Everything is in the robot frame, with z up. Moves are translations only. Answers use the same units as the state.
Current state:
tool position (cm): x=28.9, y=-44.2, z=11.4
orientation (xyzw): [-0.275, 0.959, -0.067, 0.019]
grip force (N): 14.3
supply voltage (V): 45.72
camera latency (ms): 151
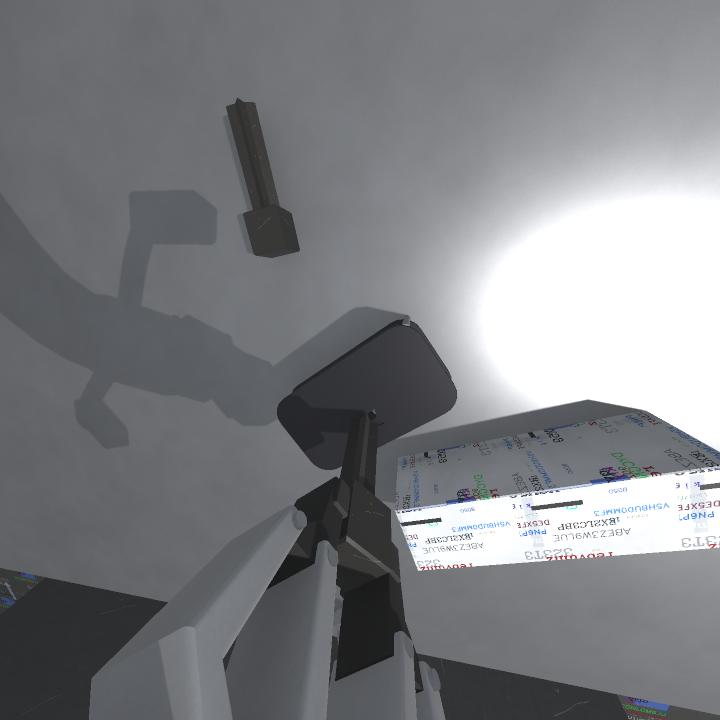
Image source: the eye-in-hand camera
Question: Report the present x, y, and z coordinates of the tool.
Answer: x=28.9, y=-44.2, z=11.4

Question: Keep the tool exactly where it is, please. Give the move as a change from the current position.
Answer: x=0.0, y=0.0, z=0.0
